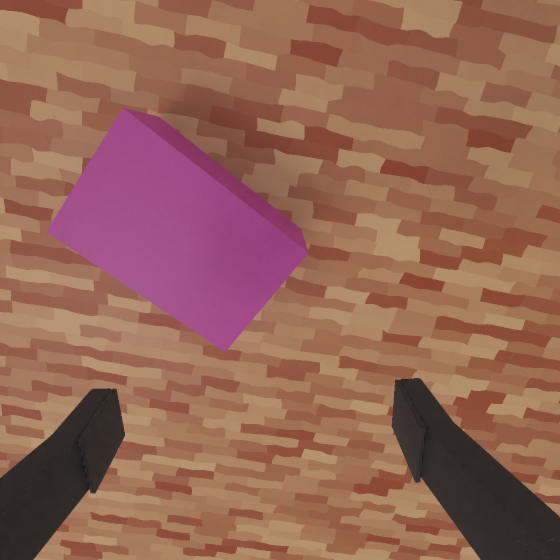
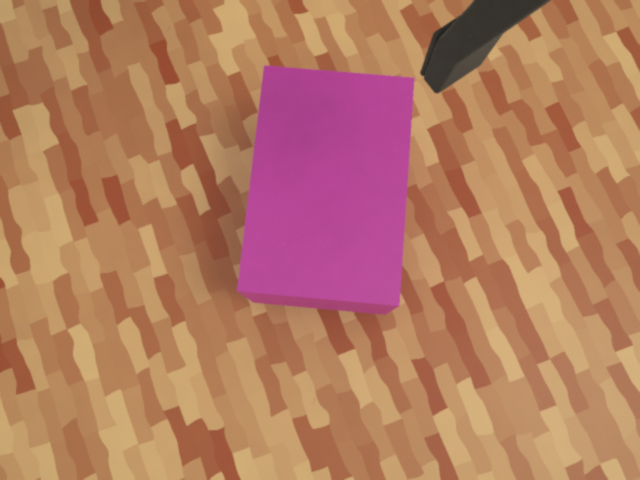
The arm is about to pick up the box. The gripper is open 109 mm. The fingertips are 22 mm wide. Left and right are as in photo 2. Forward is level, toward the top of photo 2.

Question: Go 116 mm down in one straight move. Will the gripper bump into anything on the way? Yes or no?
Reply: Yes
